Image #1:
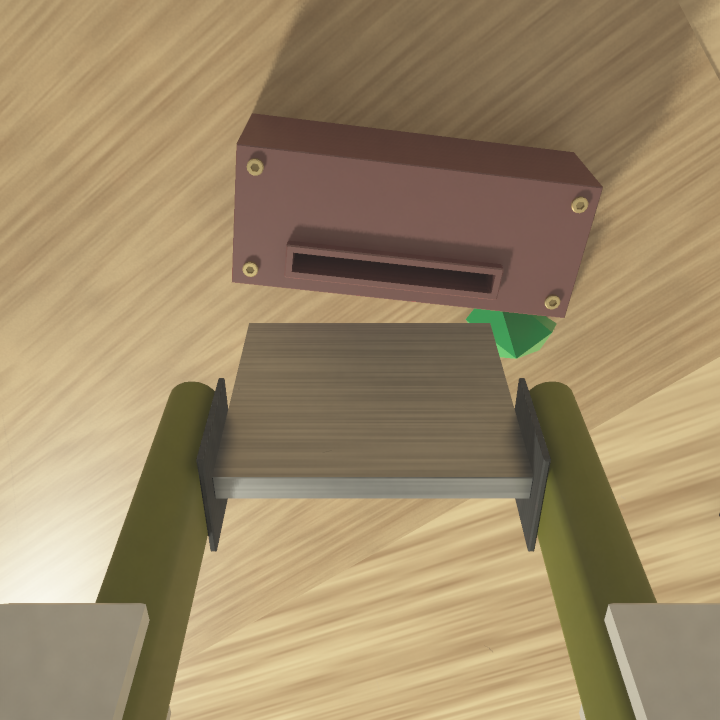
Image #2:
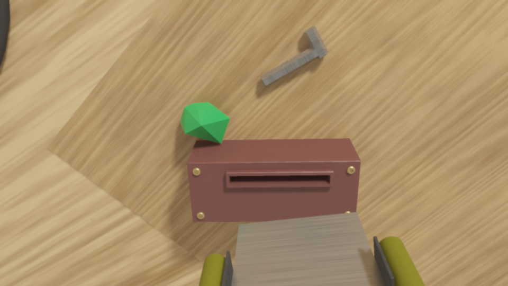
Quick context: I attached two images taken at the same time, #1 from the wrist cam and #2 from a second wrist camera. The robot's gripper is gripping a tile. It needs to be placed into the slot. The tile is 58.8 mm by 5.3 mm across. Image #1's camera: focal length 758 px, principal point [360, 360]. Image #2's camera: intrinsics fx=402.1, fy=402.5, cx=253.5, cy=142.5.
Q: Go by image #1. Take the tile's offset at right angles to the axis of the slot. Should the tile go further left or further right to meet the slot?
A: right
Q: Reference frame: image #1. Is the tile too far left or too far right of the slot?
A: left
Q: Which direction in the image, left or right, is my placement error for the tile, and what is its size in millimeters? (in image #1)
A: Left, 7.3 mm
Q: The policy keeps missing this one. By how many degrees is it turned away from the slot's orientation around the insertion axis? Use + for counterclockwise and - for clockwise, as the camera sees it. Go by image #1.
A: 6.8°
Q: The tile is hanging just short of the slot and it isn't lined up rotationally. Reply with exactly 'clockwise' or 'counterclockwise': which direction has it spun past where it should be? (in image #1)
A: counterclockwise
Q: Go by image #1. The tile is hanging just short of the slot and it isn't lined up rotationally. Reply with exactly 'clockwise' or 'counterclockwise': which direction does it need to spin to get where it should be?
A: clockwise
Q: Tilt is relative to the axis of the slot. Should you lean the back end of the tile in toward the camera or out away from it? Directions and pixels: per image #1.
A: toward
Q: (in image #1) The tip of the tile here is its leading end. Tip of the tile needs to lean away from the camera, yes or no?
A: Yes
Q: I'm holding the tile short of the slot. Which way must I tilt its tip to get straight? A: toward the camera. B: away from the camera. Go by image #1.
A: B
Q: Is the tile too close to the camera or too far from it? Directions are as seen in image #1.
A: Too close
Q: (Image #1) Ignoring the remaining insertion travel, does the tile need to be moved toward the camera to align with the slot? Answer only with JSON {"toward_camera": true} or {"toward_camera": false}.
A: {"toward_camera": false}
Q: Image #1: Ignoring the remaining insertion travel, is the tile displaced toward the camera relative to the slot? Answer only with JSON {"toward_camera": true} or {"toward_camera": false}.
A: {"toward_camera": true}
